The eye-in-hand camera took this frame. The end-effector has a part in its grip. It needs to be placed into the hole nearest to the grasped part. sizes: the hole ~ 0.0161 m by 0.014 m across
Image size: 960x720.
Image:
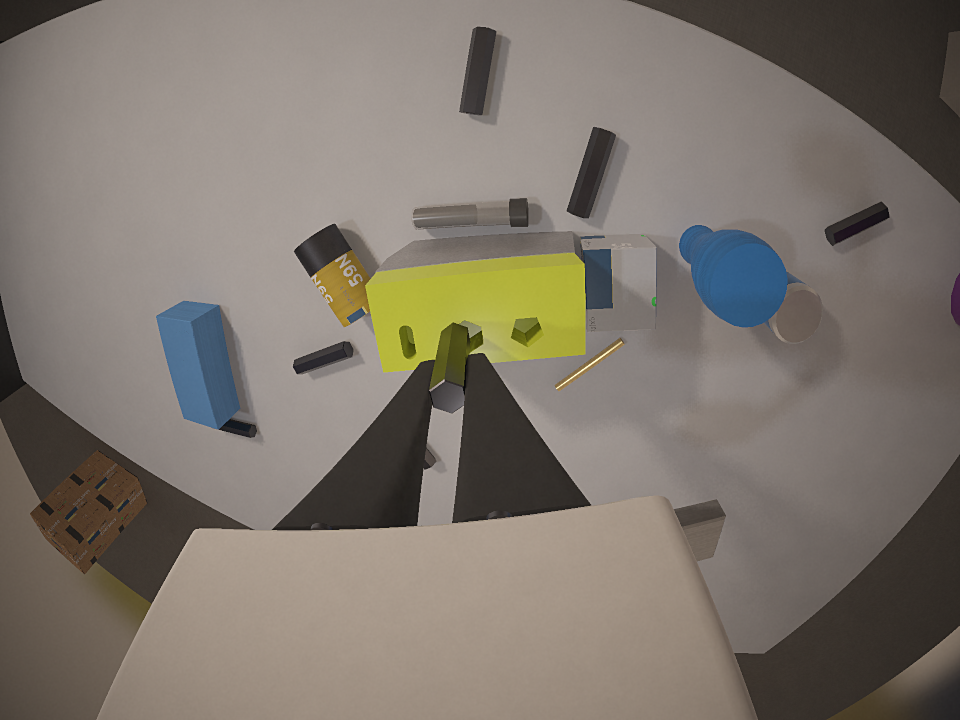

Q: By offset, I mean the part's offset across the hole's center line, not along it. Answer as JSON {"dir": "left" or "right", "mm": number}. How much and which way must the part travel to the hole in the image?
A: {"dir": "right", "mm": 5.0}

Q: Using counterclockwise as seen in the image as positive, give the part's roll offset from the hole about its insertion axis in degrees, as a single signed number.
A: 3
